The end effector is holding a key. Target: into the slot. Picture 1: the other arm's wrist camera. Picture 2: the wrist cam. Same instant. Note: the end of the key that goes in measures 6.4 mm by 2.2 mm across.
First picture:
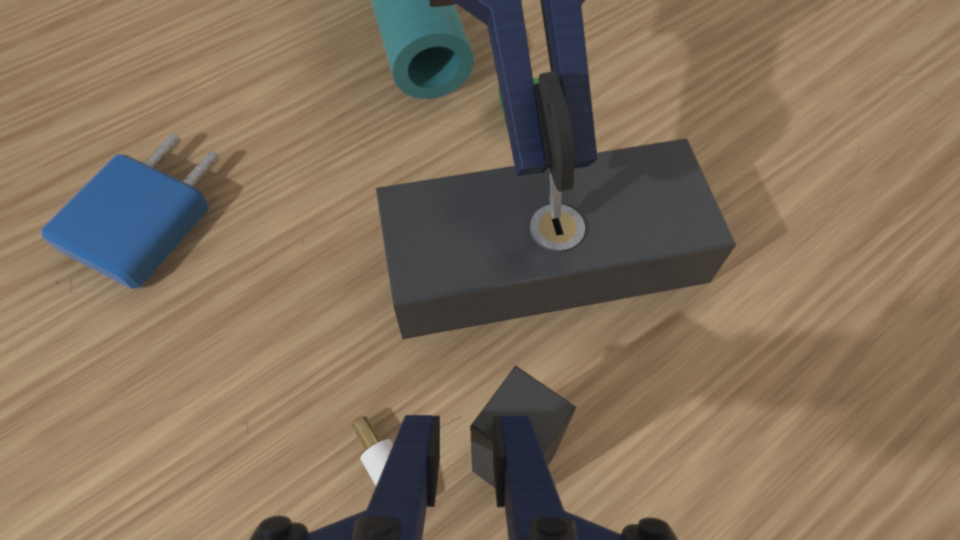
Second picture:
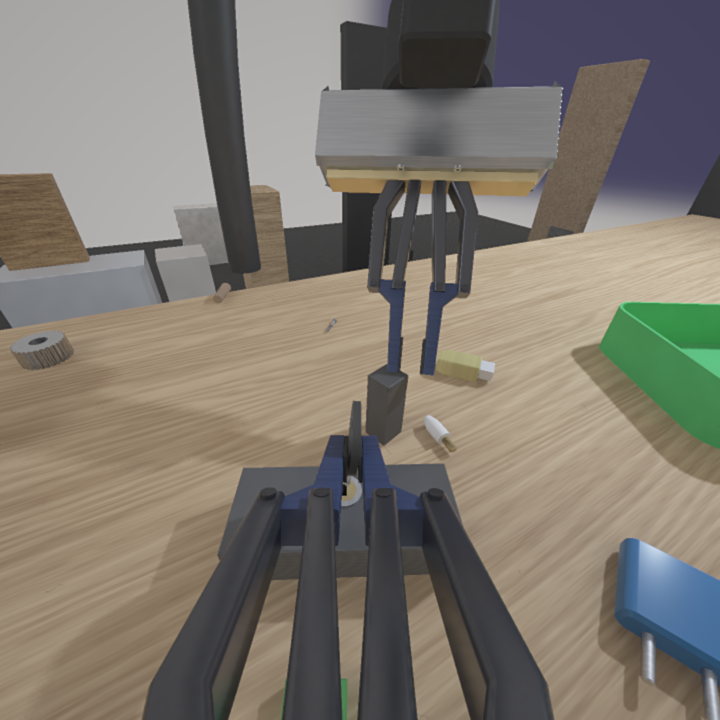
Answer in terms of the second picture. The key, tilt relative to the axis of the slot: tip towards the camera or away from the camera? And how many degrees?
Away, 4.5°

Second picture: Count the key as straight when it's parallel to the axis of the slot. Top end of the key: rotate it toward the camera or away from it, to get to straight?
Away

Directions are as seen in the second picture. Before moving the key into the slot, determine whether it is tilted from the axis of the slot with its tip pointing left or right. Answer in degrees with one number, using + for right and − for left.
-4.8

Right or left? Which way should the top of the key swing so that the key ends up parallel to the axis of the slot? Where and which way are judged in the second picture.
Left

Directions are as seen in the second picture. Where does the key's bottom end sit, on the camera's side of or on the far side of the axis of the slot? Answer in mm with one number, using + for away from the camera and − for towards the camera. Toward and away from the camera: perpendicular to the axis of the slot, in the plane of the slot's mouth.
-0.5

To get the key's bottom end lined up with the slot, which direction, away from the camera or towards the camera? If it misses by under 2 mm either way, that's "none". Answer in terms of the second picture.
none
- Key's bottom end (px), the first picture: [555, 215]
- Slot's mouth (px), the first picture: [557, 226]
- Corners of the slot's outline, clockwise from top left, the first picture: [551, 218], [558, 217], [564, 234], [556, 235]
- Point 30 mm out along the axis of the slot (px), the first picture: [569, 168]
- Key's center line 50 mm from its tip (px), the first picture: [555, 92]
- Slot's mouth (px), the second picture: [344, 489]
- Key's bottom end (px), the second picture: [347, 483]
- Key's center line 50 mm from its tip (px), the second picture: [357, 415]
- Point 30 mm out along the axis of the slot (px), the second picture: [344, 450]
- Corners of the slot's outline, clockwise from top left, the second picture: [342, 484], [347, 484], [347, 495], [342, 495]
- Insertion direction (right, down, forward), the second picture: [-0.02, 0.82, 0.57]
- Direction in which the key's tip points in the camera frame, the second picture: [-0.11, 0.77, 0.63]
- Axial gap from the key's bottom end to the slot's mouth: 5.9 mm
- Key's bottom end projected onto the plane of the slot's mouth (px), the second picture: [347, 490]
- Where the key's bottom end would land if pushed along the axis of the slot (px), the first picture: [553, 225]

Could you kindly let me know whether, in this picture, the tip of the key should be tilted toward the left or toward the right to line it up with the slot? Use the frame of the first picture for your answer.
The tip should be tilted toward the left.

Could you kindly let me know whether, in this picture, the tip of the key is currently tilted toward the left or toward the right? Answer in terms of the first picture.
The tip is tilted toward the right.
